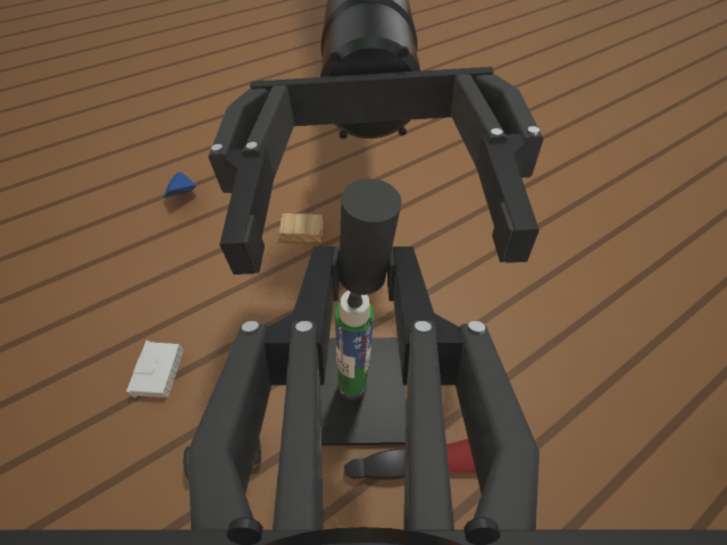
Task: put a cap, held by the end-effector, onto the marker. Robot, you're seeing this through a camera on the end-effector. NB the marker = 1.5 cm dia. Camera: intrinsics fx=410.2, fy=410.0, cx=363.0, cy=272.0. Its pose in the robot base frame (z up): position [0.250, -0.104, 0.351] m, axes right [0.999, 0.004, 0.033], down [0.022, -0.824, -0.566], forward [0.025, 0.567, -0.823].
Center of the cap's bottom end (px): (362, 275)
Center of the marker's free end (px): (355, 292)
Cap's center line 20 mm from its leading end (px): (365, 244)
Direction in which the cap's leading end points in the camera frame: [-0.07, 0.57, 0.82]
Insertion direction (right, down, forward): [-0.03, 0.57, 0.82]
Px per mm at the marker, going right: 2.2
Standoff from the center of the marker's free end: 20 mm
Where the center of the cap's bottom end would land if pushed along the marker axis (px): (360, 300)
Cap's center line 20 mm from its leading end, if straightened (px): (363, 244)
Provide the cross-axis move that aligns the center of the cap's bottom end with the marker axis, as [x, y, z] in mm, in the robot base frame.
[-2.5, 3.9, 0.0]
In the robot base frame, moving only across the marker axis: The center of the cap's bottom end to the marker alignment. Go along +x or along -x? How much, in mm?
3 mm -x
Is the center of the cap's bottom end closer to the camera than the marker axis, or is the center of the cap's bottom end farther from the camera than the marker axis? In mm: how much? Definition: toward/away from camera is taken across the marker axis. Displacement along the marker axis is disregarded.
4 mm closer
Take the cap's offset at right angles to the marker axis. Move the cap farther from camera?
Yes
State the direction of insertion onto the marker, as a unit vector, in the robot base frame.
[0.00, 0.00, -1.00]
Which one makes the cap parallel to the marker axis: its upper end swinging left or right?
Left
